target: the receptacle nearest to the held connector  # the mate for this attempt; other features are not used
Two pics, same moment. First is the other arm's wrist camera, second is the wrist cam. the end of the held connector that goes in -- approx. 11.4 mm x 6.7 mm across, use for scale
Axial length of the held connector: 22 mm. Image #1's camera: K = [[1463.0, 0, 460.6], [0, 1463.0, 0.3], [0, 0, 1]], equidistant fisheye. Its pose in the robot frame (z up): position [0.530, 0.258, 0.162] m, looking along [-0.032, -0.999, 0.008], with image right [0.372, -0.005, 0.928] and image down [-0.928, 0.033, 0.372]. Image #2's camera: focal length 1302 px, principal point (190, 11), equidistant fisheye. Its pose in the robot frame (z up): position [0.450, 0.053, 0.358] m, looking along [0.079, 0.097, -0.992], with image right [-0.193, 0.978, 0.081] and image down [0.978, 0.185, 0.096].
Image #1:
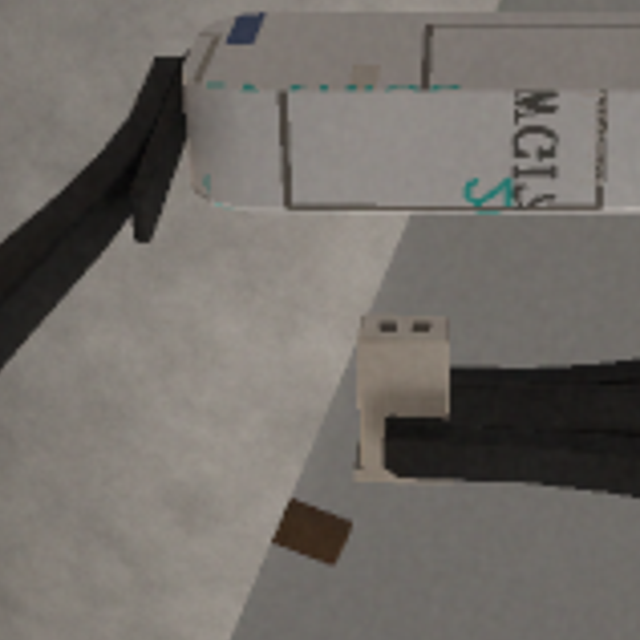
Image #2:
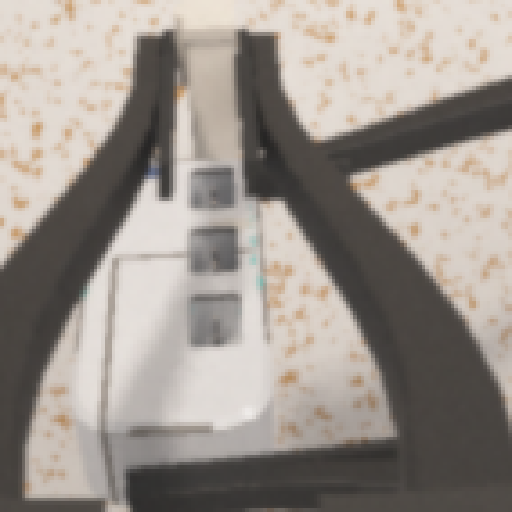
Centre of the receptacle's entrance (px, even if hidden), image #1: (418, 190)
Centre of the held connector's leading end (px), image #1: (404, 327)
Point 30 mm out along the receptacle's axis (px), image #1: (421, 395)
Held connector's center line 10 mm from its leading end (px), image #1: (404, 393)
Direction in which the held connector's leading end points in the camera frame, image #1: [0.02, -0.95, -0.30]
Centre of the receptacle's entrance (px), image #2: (214, 248)
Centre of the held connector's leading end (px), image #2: (216, 140)
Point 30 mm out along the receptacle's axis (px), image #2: (200, 80)
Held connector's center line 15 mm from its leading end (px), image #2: (211, 50)
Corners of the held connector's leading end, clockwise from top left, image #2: (193, 121), (238, 119), (240, 160), (193, 162)
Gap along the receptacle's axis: 18.5 mm
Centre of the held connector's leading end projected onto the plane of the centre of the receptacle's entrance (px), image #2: (224, 240)
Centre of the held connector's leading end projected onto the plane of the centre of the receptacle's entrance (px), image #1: (402, 195)
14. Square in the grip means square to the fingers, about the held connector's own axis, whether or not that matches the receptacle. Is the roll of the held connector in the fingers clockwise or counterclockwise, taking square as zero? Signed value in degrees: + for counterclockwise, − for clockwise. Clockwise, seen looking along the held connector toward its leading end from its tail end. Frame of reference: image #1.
0.0
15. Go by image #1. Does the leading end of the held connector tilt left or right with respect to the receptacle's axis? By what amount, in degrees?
0.9 degrees right
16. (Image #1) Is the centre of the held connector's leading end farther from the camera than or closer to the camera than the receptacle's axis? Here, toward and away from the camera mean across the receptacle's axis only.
Closer
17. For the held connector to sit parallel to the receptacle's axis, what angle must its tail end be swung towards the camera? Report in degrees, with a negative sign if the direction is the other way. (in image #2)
0.8
